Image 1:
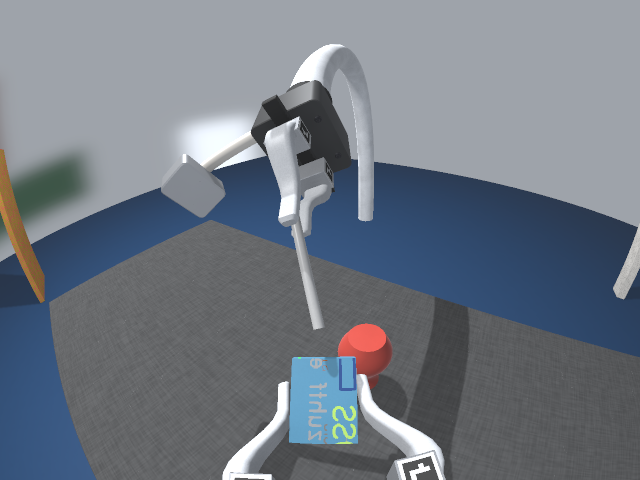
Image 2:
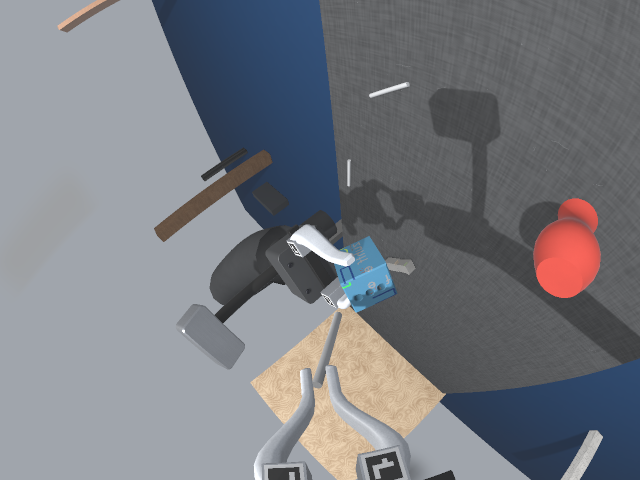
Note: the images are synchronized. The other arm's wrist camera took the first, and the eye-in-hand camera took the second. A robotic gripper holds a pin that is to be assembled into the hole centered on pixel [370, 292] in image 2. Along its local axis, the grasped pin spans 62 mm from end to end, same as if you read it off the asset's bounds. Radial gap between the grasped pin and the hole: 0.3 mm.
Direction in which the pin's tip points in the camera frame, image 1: [0.22, 0.91, -0.36]
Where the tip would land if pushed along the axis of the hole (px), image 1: [318, 352]
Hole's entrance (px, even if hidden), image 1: [329, 362]
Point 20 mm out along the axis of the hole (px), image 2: [377, 310]
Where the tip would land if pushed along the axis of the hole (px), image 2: [335, 304]
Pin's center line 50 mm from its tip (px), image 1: [298, 234]

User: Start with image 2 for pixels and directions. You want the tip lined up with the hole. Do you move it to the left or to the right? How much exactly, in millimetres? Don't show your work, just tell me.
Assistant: Right, 26.5 mm

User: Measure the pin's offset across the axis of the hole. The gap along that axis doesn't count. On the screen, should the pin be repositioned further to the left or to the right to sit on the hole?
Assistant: It should be repositioned further to the right.
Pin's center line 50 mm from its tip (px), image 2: [322, 368]
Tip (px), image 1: [319, 328]
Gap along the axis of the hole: 11.9 mm
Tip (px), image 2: [338, 314]

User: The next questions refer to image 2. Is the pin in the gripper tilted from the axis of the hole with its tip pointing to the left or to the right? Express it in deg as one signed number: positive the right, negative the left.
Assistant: +17

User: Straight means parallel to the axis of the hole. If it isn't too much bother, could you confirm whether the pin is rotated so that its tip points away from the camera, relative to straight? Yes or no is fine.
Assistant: Yes

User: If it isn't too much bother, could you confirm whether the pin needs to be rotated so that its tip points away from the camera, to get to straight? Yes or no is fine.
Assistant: No
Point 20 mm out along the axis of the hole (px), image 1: [329, 328]
